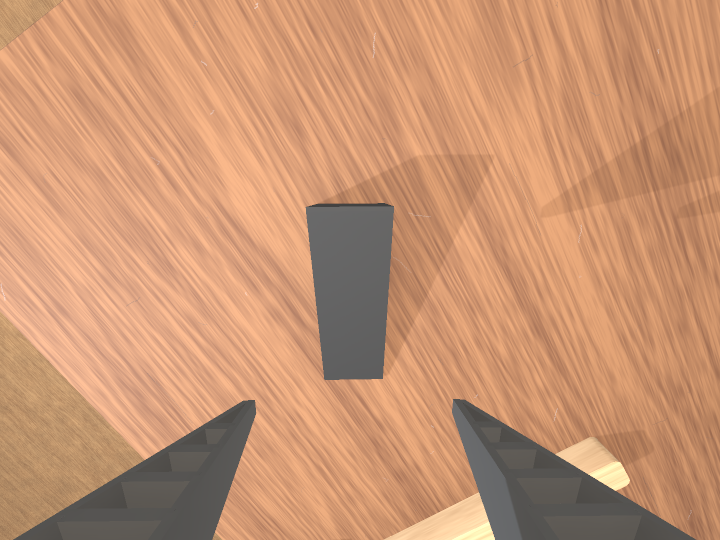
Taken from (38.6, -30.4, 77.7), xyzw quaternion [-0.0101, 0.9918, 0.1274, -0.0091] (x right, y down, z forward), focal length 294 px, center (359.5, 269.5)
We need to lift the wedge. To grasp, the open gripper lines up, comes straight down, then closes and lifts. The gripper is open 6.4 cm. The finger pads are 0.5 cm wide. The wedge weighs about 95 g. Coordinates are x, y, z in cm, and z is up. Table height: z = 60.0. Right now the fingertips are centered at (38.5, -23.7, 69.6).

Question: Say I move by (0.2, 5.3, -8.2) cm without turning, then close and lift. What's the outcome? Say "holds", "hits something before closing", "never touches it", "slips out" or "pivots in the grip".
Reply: never touches it
